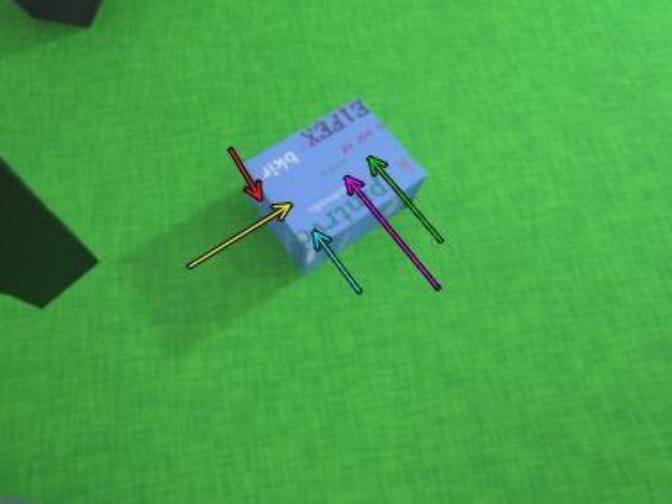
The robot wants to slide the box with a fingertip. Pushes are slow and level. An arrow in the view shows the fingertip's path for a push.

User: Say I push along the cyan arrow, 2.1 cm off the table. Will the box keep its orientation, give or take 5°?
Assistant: No.
